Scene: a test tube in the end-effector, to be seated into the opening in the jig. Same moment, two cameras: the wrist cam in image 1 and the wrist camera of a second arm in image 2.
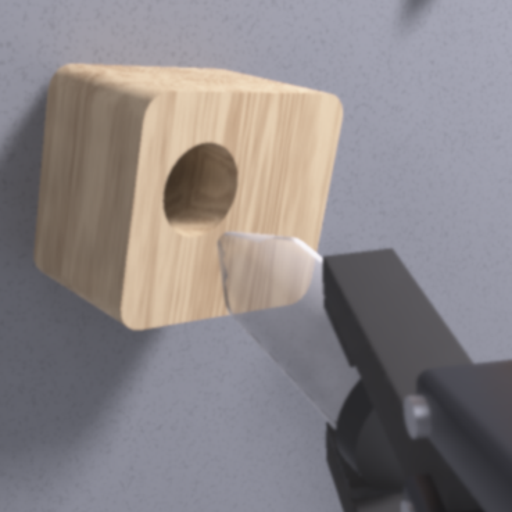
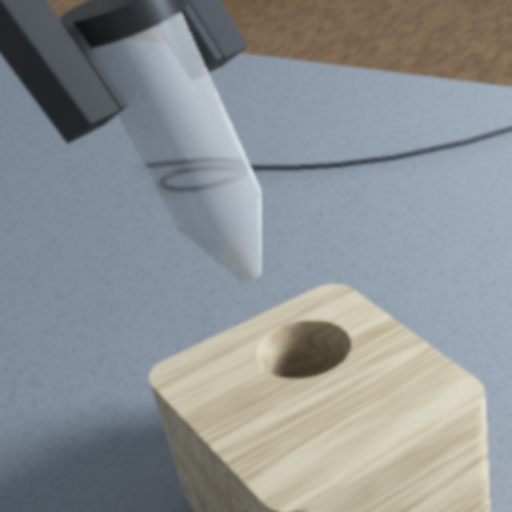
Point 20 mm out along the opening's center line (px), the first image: [256, 212]
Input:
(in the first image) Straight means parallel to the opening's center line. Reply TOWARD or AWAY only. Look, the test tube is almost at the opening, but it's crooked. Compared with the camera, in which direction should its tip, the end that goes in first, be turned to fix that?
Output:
TOWARD
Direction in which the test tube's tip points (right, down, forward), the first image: [-0.34, -0.46, 0.82]
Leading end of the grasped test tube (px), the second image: [250, 275]
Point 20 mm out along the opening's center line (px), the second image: [292, 285]
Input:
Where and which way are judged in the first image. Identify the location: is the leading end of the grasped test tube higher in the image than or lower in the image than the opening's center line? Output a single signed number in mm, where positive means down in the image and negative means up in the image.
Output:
9.0
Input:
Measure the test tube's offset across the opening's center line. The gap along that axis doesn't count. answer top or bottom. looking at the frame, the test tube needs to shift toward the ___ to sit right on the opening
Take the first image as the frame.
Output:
top
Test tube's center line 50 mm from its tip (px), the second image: [160, 88]
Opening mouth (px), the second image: [304, 348]
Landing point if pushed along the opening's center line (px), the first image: [170, 216]
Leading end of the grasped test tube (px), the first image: [227, 242]
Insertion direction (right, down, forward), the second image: [0.03, 0.79, 0.61]
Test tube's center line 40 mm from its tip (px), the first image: [322, 332]
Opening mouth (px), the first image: [201, 190]
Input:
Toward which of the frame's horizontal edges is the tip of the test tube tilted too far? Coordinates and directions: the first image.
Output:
Toward the top edge
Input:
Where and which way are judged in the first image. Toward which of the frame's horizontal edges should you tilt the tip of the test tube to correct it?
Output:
Toward the bottom edge
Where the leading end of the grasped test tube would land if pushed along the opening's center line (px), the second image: [265, 343]
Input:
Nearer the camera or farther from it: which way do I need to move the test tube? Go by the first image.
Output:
Farther from it.
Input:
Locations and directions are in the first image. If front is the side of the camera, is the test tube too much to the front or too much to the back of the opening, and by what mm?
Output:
Too much to the front, 6.2 mm.
